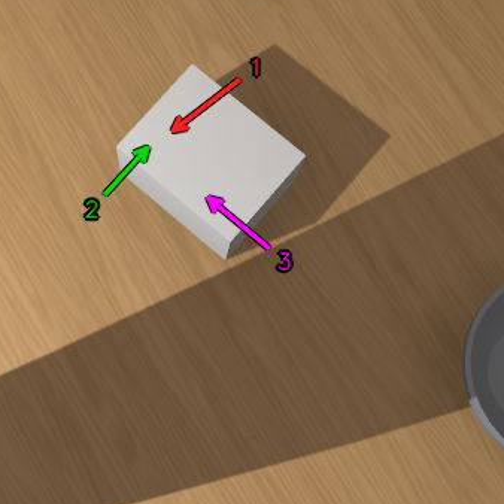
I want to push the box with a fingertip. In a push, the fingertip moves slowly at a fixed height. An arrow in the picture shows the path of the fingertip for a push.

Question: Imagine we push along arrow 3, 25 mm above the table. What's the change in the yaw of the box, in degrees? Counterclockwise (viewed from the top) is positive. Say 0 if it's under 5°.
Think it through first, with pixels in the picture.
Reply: The push goes from [268, 247] to [208, 198].
In the picture, it goes mostly left.
The center of mass is at [209, 164].
The push's line passes below the center of mass.
Pushing left, below the center of mass, turns it clockwise.
Answer: -12
